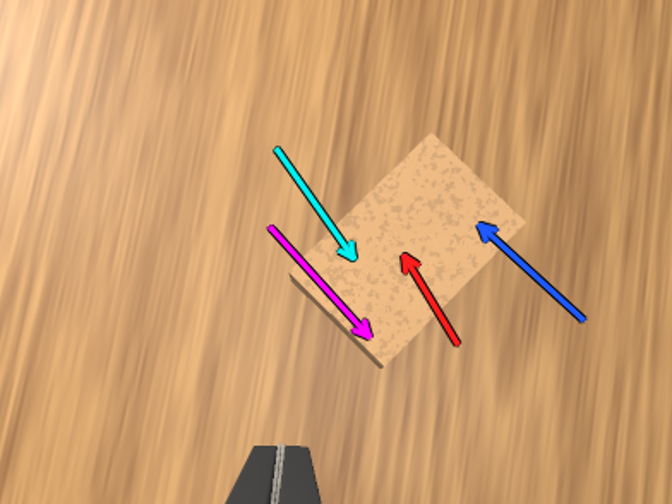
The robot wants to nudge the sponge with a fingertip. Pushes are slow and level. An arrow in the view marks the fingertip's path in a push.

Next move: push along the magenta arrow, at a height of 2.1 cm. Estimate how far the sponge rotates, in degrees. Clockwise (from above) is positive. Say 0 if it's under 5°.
-43
